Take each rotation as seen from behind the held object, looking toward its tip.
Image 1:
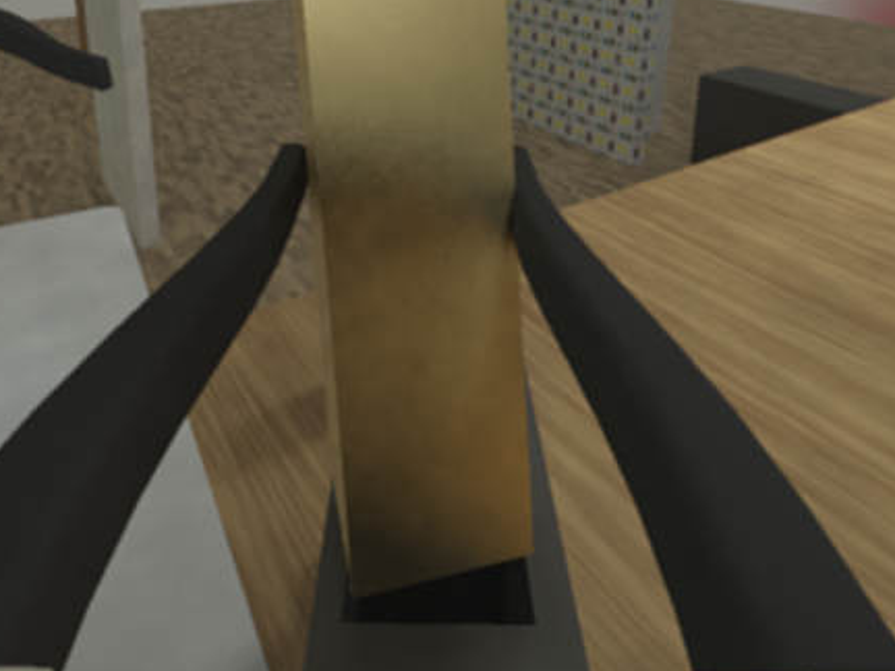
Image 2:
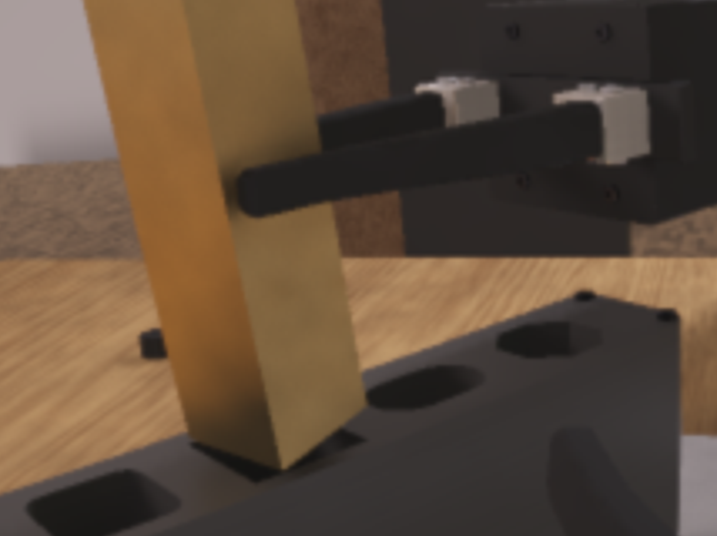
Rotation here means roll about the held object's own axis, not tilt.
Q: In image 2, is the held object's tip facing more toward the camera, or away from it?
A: away
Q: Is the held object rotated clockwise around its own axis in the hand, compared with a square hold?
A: no
